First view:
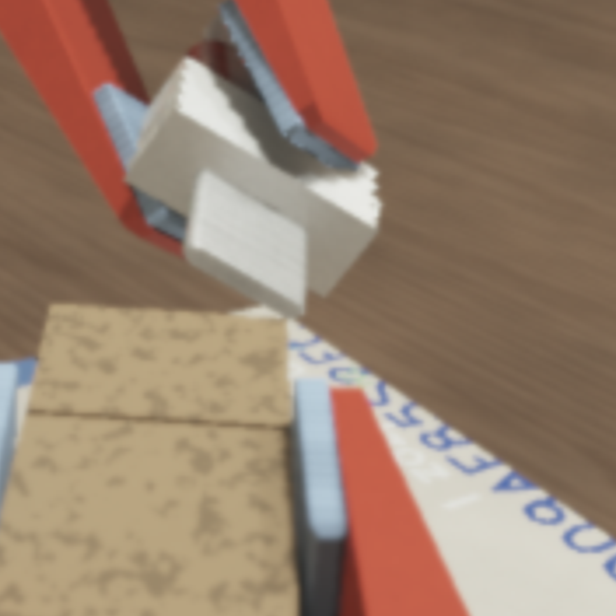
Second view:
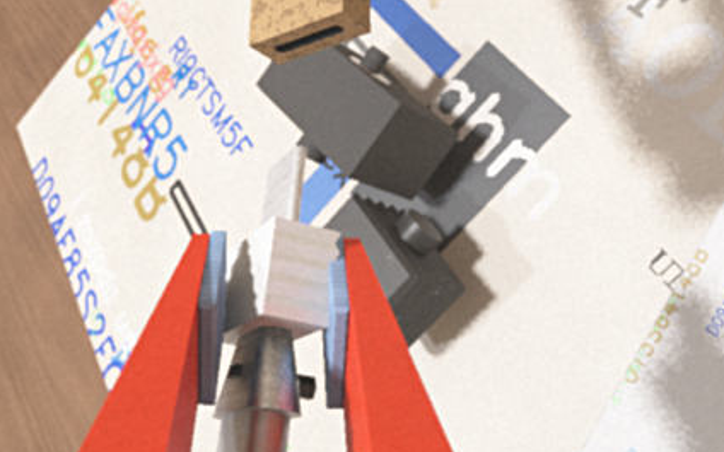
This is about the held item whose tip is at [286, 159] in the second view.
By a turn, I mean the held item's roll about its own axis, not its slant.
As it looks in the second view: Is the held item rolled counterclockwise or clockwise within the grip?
clockwise

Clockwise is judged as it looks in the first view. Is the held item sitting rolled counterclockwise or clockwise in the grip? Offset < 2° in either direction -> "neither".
counterclockwise

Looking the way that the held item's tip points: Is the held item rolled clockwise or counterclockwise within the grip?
clockwise
